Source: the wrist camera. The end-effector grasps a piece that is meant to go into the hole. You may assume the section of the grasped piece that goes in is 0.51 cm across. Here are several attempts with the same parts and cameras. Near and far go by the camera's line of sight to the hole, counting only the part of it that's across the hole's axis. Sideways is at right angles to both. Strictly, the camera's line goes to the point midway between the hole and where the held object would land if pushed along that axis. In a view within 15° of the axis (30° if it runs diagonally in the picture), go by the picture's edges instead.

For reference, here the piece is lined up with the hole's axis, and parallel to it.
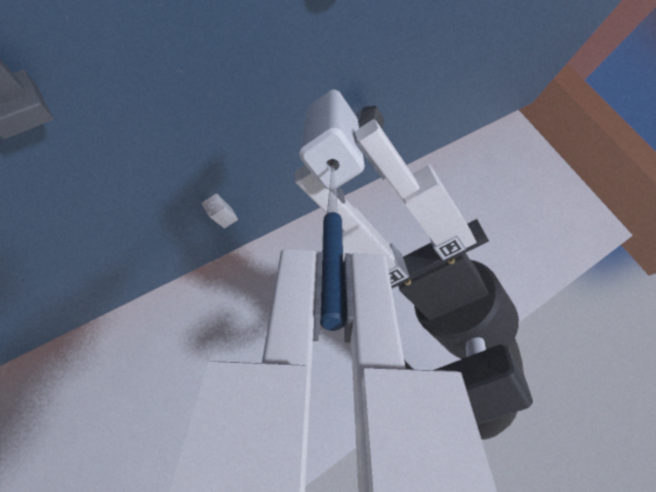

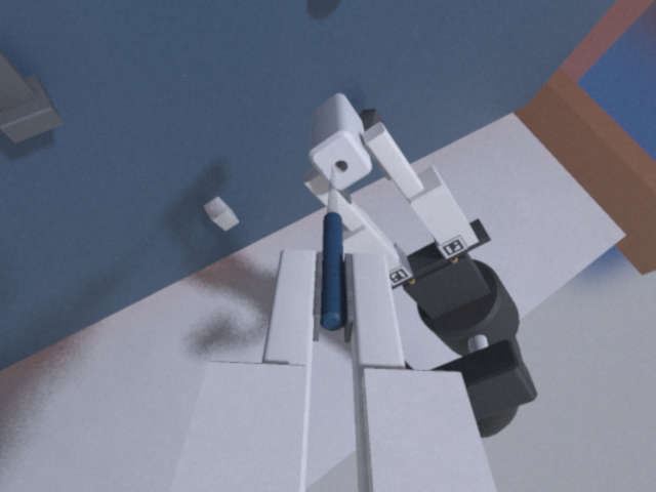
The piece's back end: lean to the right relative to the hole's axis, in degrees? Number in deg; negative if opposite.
-1
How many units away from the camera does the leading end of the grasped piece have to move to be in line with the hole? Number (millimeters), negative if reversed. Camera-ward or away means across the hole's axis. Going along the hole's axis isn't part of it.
3.3
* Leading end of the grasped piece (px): (332, 166)
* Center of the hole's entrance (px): (341, 166)
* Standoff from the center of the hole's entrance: 6.0 mm

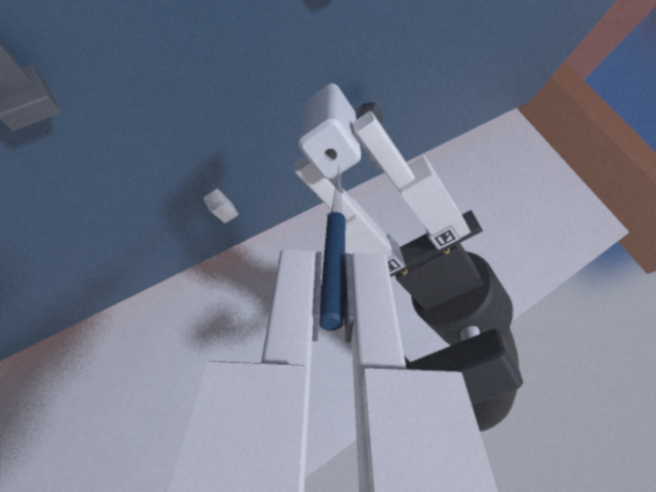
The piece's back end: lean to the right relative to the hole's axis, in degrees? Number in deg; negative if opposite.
-2
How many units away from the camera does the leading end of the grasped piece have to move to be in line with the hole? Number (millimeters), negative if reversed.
-0.8
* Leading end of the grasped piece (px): (339, 166)
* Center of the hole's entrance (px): (330, 154)
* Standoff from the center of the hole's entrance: 11.9 mm

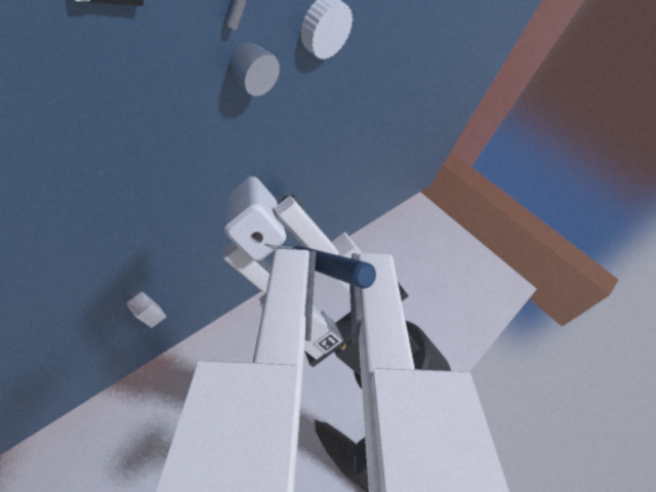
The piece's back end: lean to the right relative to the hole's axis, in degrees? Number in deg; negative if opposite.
14
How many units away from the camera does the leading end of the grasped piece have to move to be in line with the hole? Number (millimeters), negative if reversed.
0.9
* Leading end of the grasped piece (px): (265, 244)
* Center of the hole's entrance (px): (256, 237)
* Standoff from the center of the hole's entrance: 12.9 mm

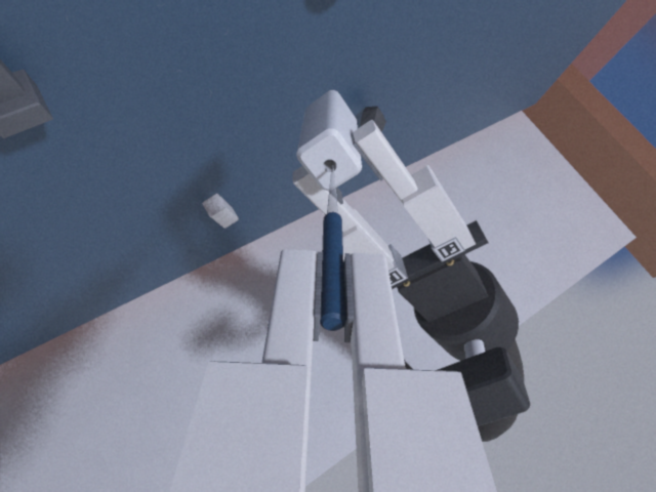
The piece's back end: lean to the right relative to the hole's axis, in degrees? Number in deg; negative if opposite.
1
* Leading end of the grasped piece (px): (332, 166)
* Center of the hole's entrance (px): (329, 165)
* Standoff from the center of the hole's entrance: 0.2 mm

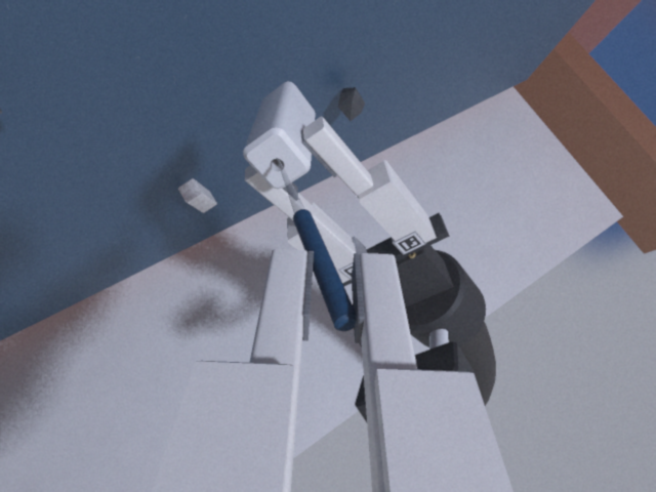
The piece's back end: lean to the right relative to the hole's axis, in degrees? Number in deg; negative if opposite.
17
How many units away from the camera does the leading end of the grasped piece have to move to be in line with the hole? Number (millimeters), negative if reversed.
3.9
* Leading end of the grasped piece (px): (277, 158)
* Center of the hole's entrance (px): (277, 165)
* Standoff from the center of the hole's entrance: 0.8 mm

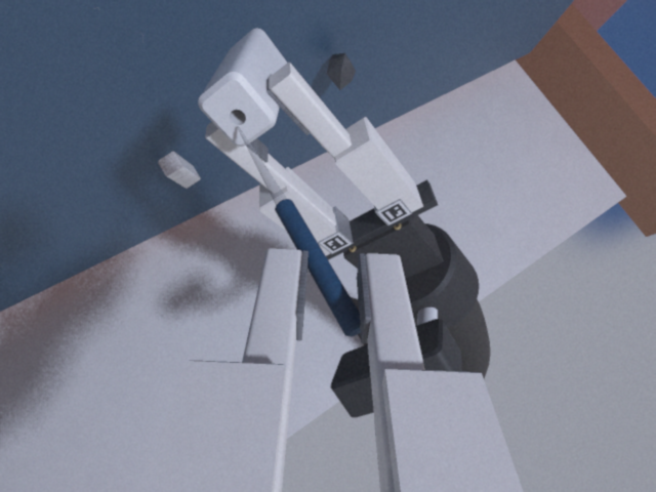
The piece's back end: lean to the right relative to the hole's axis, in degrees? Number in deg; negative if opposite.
32
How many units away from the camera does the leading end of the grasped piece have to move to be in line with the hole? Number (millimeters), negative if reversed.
-3.5
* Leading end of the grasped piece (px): (237, 126)
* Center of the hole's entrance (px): (237, 117)
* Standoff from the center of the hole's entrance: 1.2 mm

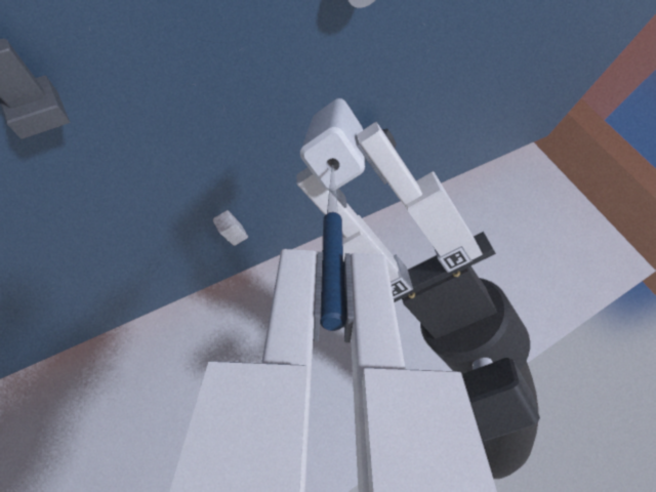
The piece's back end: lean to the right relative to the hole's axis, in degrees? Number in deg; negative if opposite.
3
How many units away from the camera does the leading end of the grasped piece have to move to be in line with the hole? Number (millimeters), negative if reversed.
-0.1
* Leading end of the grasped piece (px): (332, 166)
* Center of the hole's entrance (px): (332, 164)
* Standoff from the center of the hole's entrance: 1.5 mm
